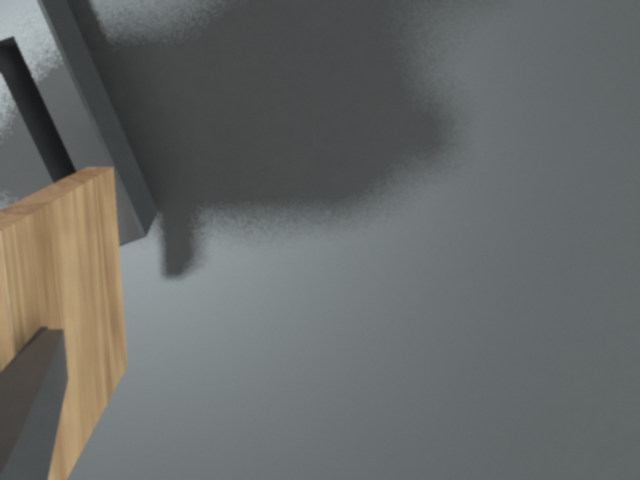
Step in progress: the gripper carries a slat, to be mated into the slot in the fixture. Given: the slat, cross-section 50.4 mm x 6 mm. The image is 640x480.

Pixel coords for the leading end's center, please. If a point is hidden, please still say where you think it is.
(108, 270)
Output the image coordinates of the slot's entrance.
(46, 137)
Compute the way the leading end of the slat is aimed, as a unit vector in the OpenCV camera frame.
[-0.05, -0.25, 0.97]
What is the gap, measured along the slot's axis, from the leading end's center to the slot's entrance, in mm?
21.8
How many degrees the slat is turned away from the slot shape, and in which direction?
19.6° clockwise
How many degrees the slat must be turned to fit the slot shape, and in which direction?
19.6° counterclockwise
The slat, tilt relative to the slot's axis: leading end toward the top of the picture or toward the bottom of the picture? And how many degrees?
1.1 degrees down
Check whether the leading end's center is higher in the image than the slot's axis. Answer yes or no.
No
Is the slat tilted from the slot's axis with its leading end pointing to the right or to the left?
Right
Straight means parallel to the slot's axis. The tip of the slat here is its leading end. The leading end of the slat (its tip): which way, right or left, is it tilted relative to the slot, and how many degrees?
Right, 4.9°
